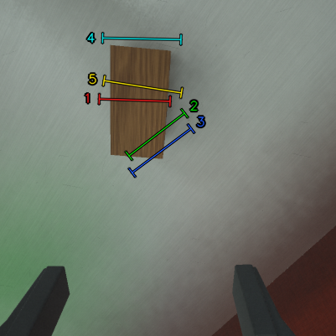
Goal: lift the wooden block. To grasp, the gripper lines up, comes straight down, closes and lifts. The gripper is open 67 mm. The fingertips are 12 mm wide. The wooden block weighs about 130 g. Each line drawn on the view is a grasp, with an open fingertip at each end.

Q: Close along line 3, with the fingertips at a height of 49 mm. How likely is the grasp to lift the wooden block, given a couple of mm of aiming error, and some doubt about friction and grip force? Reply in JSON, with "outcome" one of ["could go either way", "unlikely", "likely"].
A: {"outcome": "unlikely"}
